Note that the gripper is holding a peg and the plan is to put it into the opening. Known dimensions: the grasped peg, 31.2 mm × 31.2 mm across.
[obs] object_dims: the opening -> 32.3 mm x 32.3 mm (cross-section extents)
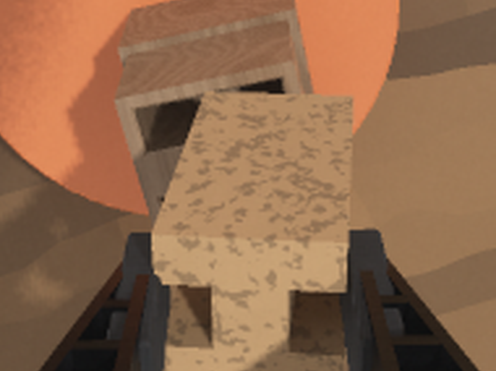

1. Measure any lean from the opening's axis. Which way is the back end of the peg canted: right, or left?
It's canted left.
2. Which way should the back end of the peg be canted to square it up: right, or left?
It should be canted right.
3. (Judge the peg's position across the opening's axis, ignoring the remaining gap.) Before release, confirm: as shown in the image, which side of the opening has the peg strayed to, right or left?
Right
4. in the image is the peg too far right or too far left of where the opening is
too far right
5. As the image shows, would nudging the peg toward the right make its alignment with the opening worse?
Yes
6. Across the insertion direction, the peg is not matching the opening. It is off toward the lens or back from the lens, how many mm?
Toward the lens, 1.6 mm.
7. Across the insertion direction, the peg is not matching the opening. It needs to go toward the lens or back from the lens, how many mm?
Back from the lens, 1.6 mm.
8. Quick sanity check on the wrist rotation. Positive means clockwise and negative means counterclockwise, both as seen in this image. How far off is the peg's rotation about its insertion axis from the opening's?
12°
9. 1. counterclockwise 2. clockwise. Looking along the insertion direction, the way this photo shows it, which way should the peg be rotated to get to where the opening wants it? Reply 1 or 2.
1
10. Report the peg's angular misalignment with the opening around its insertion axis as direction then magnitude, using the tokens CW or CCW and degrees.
CW 12
